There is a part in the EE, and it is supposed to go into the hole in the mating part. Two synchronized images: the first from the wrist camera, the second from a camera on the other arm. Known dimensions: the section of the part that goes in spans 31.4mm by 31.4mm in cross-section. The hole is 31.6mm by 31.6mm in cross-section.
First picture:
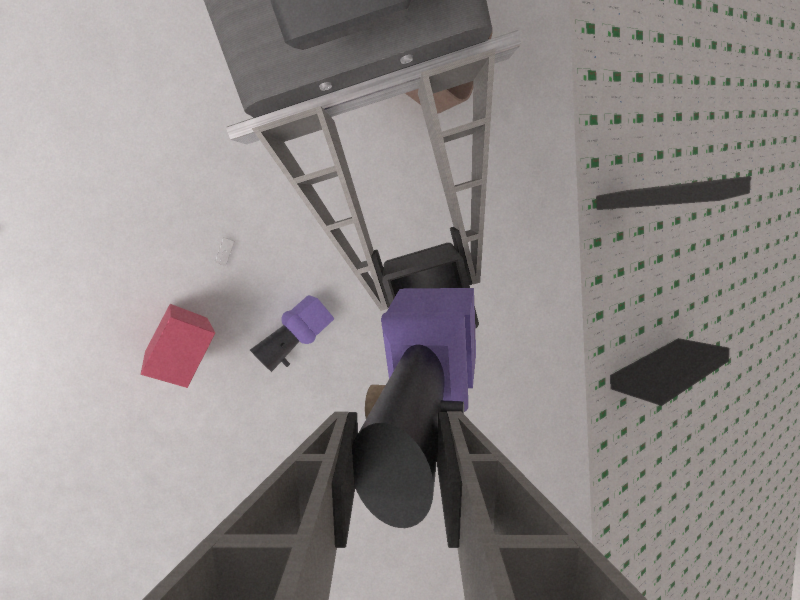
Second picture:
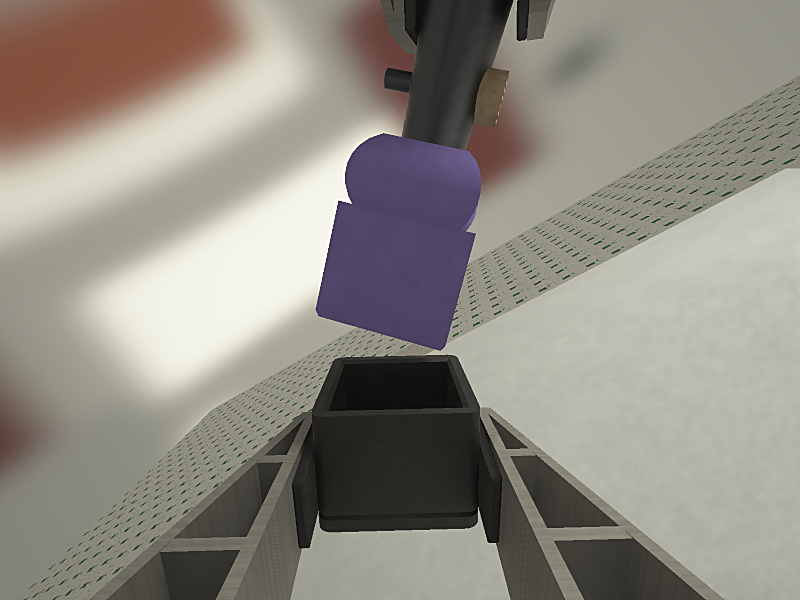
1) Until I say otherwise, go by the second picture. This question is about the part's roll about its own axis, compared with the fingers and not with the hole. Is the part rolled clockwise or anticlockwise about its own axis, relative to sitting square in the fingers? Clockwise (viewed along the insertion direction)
anticlockwise

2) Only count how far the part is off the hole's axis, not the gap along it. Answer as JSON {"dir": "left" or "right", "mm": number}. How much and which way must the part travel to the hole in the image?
{"dir": "right", "mm": 1.0}

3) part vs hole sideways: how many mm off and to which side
1.0 mm, left

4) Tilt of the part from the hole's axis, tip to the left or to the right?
left

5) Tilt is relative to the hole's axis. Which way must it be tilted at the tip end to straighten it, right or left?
right

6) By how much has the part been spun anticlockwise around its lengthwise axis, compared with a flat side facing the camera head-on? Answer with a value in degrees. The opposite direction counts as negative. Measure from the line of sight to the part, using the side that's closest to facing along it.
-8

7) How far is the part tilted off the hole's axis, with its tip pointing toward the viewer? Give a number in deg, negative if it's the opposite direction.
1

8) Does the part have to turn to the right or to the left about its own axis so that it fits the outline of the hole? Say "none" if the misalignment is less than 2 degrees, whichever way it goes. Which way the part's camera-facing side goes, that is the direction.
right

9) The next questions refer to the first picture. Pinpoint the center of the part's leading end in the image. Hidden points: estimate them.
(439, 320)

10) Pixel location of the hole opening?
(431, 302)

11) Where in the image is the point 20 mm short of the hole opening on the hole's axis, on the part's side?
(436, 318)

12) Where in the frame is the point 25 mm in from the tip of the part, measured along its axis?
(430, 349)

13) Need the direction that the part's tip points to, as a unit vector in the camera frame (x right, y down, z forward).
[0.22, -0.40, 0.89]

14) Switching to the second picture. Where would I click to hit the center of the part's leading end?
(390, 321)

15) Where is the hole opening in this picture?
(395, 380)

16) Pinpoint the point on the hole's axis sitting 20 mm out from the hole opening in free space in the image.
(393, 307)

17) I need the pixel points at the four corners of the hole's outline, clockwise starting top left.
(344, 361), (446, 358), (464, 405), (327, 409)

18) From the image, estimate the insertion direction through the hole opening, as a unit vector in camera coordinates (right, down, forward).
[0.02, 0.98, 0.20]

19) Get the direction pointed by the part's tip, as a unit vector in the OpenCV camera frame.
[-0.24, 0.96, 0.17]

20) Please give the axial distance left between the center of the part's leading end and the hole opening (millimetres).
15.6

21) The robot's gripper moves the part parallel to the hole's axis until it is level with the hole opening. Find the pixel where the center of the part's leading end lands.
(392, 375)

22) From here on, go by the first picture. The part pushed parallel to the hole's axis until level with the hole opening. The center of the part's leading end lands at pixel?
(435, 307)

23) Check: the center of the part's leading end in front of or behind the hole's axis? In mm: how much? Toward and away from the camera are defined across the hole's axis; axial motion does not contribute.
3.1 mm behind

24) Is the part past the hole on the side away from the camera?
Yes
